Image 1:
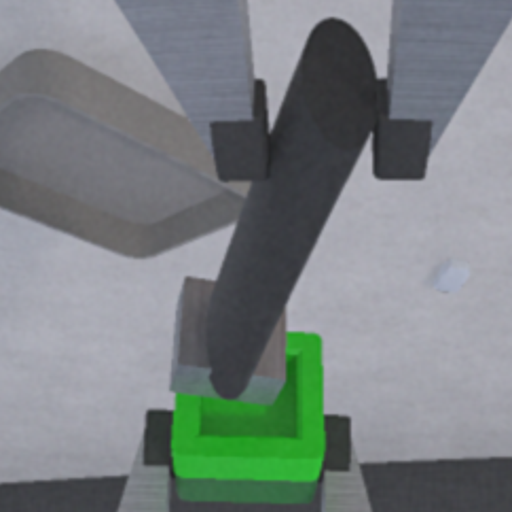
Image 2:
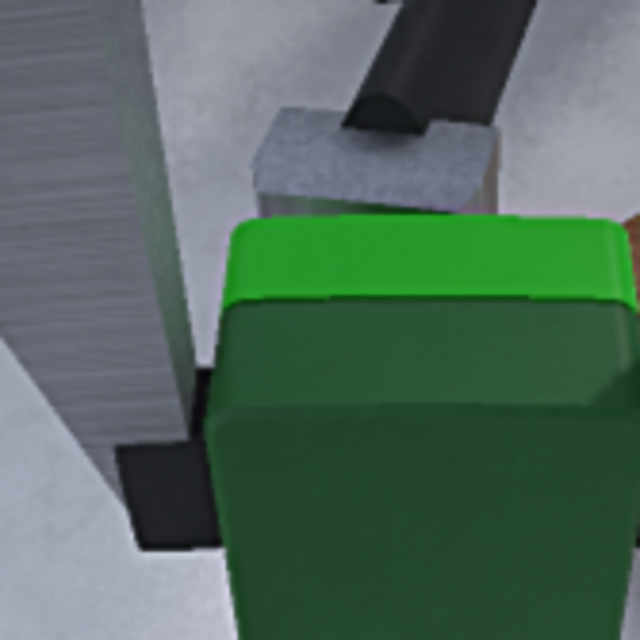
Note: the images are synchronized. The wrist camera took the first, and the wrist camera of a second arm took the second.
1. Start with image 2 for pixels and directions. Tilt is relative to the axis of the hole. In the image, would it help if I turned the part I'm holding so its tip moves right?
Yes

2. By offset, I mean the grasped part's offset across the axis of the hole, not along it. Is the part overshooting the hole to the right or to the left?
left

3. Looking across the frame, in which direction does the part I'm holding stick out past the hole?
To the left.

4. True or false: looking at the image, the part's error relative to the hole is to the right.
False
